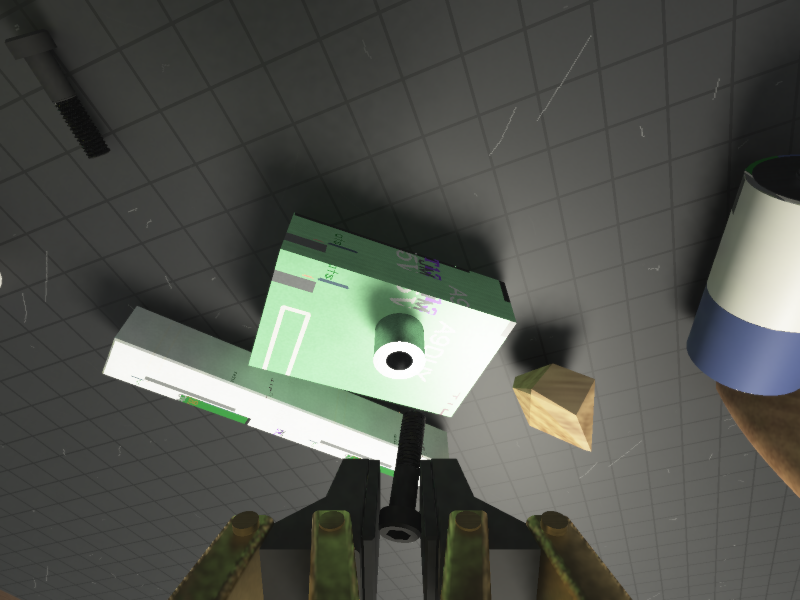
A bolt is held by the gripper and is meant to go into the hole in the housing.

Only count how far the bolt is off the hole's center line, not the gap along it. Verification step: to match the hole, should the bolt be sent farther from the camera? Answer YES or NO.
NO
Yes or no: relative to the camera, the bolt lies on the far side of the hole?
Yes
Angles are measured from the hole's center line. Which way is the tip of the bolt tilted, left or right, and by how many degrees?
Right, 8 degrees
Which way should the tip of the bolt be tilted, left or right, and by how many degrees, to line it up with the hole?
Left, 8 degrees
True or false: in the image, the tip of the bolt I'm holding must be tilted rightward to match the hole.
False
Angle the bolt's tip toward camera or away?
away
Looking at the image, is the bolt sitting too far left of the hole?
No
